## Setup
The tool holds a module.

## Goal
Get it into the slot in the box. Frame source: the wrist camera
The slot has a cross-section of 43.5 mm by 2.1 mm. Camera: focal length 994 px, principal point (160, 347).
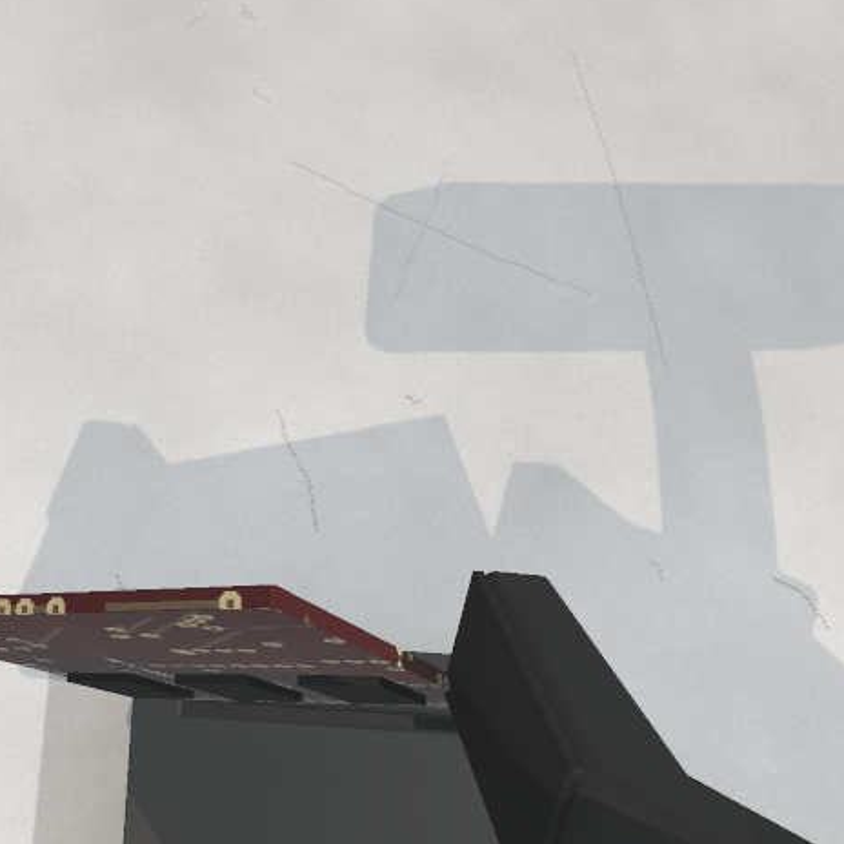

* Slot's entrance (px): (336, 714)
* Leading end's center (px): (307, 696)
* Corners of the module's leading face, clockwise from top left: (159, 686), (483, 692), (484, 707), (158, 699)
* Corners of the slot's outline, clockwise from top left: (182, 696), (488, 717), (489, 733), (181, 712)
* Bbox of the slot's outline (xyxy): [181, 696, 489, 733]
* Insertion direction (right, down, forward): [-0.07, 0.41, 0.91]
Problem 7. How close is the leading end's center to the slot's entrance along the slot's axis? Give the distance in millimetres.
Hard to tell from nearly end-on: roughly 8 to 24 mm. A look from the side would help.
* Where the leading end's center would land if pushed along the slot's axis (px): (280, 708)
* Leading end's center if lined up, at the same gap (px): (372, 703)
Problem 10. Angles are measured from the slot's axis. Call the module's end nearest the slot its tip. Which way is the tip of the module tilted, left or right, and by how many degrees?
Right, 34 degrees
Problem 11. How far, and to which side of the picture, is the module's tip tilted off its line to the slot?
34° to the right
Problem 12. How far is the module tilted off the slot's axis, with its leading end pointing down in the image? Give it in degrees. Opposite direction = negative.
3
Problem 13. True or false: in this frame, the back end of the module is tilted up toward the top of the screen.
True
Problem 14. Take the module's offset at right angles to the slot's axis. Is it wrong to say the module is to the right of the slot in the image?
Yes
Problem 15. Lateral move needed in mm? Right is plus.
7.9 mm
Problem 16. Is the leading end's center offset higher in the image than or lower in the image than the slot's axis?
Higher
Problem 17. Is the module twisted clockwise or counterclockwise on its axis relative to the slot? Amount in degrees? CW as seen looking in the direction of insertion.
Clockwise, 1°
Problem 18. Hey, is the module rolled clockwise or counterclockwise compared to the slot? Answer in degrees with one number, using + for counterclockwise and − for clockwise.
-1
